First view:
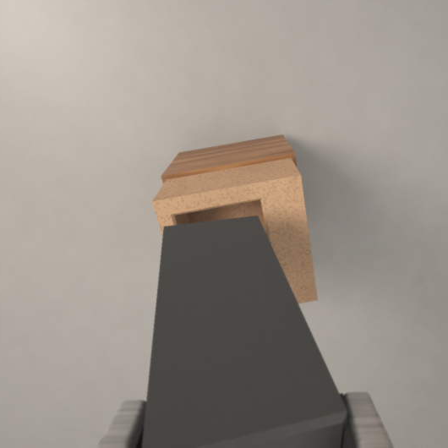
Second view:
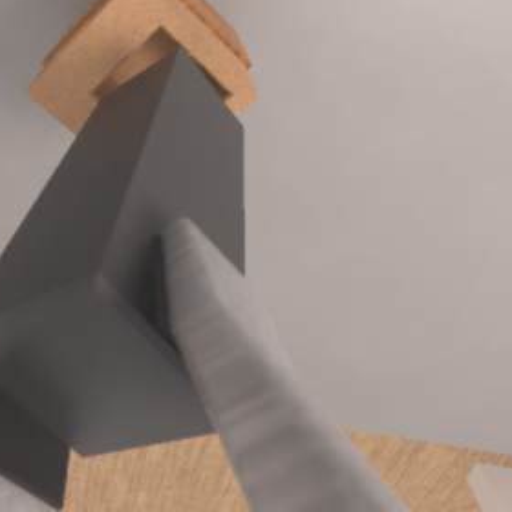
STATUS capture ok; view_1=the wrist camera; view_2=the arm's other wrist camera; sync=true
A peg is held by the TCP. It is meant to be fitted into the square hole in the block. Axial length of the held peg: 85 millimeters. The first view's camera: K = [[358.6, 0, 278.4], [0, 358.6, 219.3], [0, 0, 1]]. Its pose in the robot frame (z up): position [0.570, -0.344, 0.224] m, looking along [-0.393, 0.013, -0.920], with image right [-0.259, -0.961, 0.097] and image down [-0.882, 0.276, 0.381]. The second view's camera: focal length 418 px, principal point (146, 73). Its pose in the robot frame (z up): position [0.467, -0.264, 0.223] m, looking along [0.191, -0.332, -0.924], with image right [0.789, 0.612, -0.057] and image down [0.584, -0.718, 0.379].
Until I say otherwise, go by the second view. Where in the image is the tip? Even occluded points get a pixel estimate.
(171, 110)

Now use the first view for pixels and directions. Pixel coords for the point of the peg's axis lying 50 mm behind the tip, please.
(231, 354)

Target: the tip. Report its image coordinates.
(216, 258)

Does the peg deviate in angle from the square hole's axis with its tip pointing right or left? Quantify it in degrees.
left, 8.6°

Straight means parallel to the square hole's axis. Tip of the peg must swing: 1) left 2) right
2

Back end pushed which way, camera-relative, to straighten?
Toward the camera.

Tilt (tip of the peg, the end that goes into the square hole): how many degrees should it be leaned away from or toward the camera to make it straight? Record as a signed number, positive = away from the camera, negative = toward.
1.7°

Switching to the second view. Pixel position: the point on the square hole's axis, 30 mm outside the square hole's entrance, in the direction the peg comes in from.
(157, 137)

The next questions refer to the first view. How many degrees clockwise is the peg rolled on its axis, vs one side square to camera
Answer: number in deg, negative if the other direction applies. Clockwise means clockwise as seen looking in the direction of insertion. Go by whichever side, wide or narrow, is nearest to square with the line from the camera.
+2.7

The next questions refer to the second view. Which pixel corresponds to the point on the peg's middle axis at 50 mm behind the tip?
(138, 219)

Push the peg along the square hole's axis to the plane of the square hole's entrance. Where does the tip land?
(171, 93)

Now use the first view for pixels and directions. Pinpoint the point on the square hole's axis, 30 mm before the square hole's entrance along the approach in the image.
(223, 285)

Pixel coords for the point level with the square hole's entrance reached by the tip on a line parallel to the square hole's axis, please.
(218, 243)

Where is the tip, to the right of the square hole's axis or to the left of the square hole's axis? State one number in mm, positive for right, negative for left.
-3.7

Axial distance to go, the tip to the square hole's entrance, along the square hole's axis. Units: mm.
13.8 mm

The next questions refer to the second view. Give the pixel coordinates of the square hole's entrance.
(160, 94)

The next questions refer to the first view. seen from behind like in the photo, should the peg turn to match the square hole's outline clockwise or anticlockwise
anticlockwise

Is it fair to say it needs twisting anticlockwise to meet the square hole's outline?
Yes

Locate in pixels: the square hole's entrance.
(226, 246)

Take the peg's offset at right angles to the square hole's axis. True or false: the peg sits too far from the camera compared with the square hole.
False

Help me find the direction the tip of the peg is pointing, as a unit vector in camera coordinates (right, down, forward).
[-0.24, -0.42, 0.88]

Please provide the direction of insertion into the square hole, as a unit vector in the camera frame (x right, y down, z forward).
[-0.10, -0.38, 0.92]

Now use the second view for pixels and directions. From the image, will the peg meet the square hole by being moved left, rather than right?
Yes

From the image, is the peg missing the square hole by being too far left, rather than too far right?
No

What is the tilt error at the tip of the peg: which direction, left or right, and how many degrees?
Right, 8.4°
